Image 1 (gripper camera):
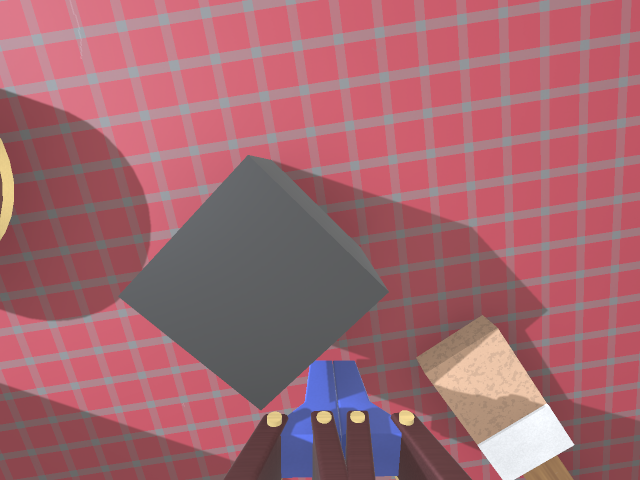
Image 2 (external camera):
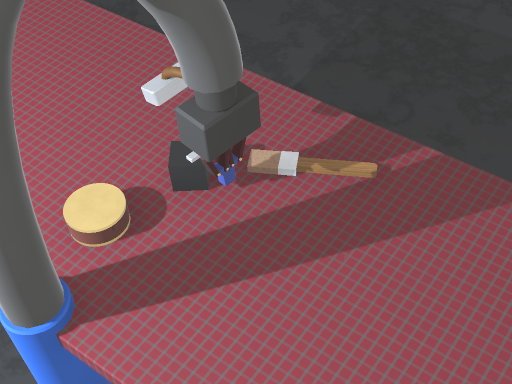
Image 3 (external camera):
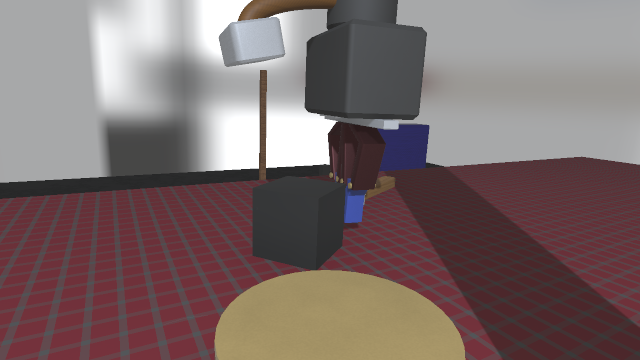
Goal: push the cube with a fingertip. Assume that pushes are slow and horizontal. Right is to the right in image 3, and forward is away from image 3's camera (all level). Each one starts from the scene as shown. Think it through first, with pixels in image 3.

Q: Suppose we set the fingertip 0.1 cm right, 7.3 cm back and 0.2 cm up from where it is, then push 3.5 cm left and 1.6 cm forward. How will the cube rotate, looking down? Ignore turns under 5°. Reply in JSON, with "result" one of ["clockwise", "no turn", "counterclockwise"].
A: Center of mass: (300, 218)
Path: (359, 251) to (307, 240)
Looking along the push, its line passes 1.3 cm left of the center of mass.
Pushing on the left turns it clockwise.
Answer: {"result": "clockwise"}

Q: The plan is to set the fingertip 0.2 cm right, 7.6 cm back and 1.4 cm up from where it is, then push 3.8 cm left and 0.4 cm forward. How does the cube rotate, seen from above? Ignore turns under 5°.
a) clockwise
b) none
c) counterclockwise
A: Center of mass: (300, 218)
Path: (363, 235) to (305, 231)
Looking along the push, its line passes 3.1 cm left of the center of mass.
Pushing on the left turns it clockwise.
Answer: a

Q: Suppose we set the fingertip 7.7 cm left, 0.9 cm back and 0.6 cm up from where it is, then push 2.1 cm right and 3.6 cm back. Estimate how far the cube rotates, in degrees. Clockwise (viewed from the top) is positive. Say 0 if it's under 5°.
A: Center of mass: (300, 218)
Path: (257, 211) to (277, 227)
Looking along the push, its line passes 1.7 cm right of the center of mass.
Pushing on the right turns it counterclockwise.
Answer: -18

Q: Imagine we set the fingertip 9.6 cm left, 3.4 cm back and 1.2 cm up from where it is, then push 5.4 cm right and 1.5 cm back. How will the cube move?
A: Center of mass: (300, 218)
Path: (228, 212) to (297, 222)
Looking along the push, its line passes 0.9 cm right of the center of mass.
Pushing on the right turns it counterclockwise.
Answer: It slides, and turns counterclockwise by about 45° (seen from above).

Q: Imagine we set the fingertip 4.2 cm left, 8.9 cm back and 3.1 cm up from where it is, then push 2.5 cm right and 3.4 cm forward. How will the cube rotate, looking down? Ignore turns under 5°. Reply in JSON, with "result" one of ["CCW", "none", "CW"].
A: Center of mass: (300, 218)
Path: (294, 214) to (333, 201)
Looking along the push, its line passes 2.8 cm right of the center of mass.
Pushing on the right turns it counterclockwise.
Answer: {"result": "CCW"}
